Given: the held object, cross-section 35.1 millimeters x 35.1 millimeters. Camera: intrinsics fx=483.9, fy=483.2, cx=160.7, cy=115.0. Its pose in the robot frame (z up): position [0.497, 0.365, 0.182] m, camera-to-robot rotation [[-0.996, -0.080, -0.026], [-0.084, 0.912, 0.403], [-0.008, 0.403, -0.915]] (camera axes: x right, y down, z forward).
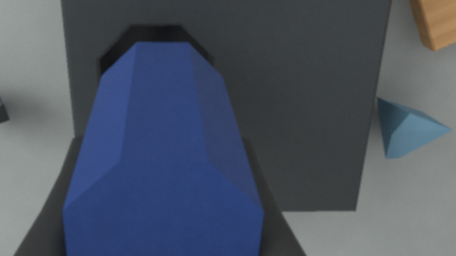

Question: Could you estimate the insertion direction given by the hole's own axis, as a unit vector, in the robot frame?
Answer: [0.00, 0.00, -1.00]

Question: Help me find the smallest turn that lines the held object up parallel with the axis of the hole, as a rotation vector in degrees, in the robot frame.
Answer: [3, 1, 0]

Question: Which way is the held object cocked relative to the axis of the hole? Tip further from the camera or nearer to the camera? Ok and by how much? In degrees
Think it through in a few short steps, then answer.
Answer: If it were straight, the held object would be seen about 22° from end-on
It's seen about 25° from end-on
Its rear end leans 25 - 22 = 3° further from the camera, so its tip points nearer to the camera
Answer: Nearer, 3°

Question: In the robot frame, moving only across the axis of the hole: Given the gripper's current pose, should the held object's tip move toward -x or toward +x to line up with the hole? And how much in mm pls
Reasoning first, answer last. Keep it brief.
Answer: Move to the right ≈ -1.7 mm, along [-1.00, -0.05, 0.00]
Move further from the camera ≈ 0.1 mm, along [-0.05, 1.00, 0.00]
x: -1.7 × -1.0 + 0.1 × -0.05 = 1.7 mm
Answer: +x, 1.7 mm

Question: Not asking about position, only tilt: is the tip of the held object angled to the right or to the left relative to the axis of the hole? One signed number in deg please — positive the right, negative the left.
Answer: -1

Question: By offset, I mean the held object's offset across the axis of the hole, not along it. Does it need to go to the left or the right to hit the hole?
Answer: left

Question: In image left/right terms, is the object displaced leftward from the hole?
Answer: No
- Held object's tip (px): [162, 99]
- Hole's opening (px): [157, 82]
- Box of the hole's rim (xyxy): [99, 26, 214, 133]
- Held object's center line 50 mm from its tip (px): [162, 200]
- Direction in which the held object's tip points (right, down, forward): [0.00, -0.45, 0.89]
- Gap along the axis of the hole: 14.7 mm
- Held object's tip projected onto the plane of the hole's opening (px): [162, 82]
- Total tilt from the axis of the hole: 3°
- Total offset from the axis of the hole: 1.7 mm
